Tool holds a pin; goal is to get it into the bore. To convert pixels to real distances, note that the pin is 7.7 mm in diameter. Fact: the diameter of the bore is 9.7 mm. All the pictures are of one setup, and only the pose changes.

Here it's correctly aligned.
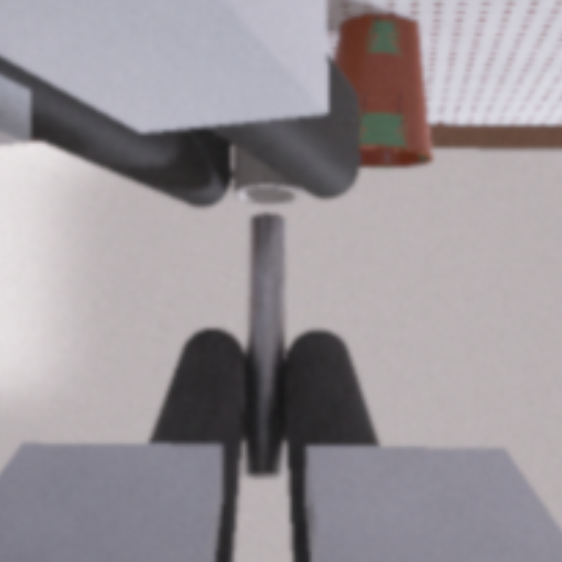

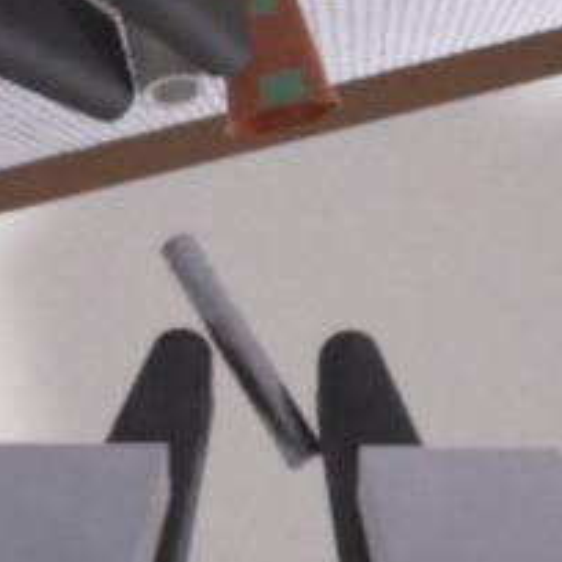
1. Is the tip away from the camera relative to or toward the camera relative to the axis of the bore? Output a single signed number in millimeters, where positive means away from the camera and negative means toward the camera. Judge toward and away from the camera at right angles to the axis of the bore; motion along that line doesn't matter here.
0.7

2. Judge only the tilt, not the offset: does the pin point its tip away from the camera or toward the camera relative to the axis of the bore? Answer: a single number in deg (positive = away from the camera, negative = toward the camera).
2
